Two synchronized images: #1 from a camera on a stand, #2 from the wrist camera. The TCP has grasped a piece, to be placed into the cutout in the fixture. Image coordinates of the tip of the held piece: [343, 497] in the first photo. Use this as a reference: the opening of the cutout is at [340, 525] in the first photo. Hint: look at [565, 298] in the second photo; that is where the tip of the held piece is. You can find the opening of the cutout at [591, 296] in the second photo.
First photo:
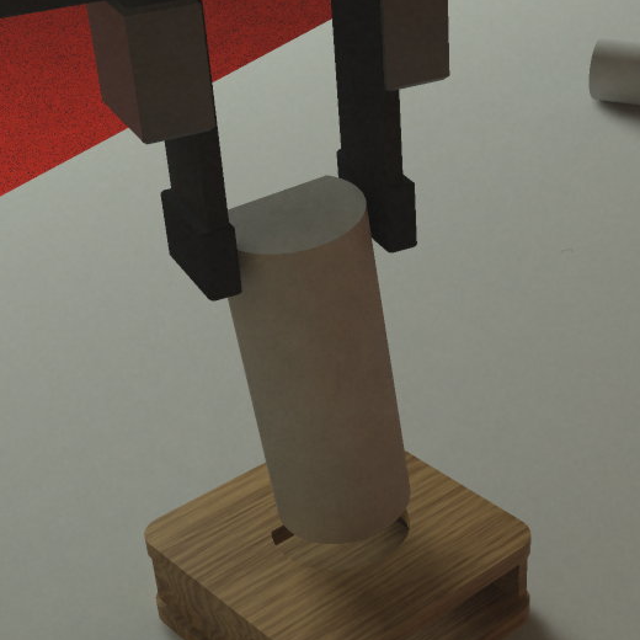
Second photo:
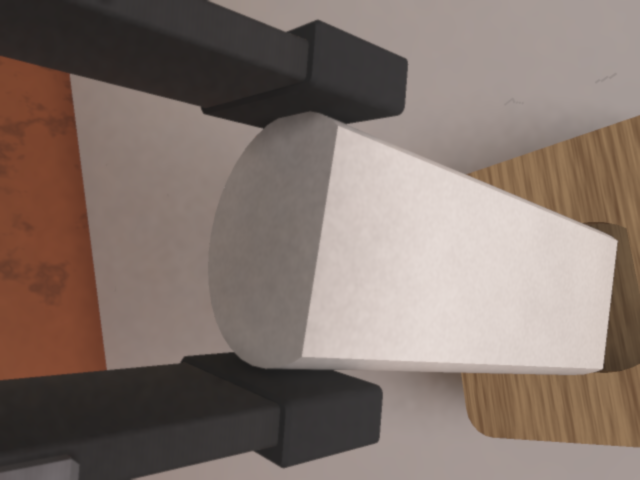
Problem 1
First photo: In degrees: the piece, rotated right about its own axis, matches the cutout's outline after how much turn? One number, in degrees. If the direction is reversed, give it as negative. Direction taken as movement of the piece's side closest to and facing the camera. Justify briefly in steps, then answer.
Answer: Across its tip, its midline runs from [283, 524] to [402, 472]
Matched to the cutout, that would run from [292, 532] to [393, 464]
So it's rolled about 14° left
=> +14

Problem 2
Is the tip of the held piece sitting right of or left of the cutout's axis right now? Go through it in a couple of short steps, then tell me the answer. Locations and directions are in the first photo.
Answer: Tip at [343, 497], cutout at [340, 525]
Gap along the axis ≈ 9.6 mm
Pushed straight in, it lands at [346, 527]
Its miss has a component of 5.1 px right
Scale that way ≈ 3.93 px/mm
Offset = 5.1 / 3.93 = 1.3 mm
=> Right

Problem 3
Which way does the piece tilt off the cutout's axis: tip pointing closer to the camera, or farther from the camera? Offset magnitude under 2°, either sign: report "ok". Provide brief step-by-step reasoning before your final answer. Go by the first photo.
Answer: If it were straight, the piece would be seen about 53° from end-on
It's seen about 49° from end-on
Its rear end leans 53 - 49 = 4° closer to the camera, so its tip points farther from the camera
=> Farther

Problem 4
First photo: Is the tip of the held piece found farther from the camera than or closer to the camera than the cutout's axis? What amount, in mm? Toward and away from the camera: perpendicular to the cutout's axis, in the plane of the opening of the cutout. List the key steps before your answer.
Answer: The first photo: tip at [343, 497], cutout at [340, 525]
The second photo: tip at [565, 298], cutout at [591, 296]
Let g be the gap along the axis, d the offset away from the first photo's camera, and s the offset to the right in the first photo
s ≈ 1.3 mm
In the first photo it looks 6.8 mm out along the axis: 0.79 g + 0.61 d = 6.8
In the second photo it looks 5.2 mm out along the axis: 0.37 g - 0.8 d + 0.47 s = 5.2
Solving: g = 9.6 mm, d = -1.3 mm
=> 1.3 mm closer

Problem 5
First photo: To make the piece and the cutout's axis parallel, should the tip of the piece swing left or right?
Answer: Left

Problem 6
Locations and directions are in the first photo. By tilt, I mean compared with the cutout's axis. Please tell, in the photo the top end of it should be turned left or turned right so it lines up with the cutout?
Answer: right
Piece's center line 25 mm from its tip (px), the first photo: [328, 420]
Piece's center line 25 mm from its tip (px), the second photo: [507, 286]
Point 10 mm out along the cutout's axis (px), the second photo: [572, 296]
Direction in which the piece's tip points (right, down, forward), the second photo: [0.75, 0.17, 0.64]
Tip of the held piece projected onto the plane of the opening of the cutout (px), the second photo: [583, 298]

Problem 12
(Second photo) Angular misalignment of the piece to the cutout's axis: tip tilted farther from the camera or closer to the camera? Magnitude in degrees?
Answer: 1° closer
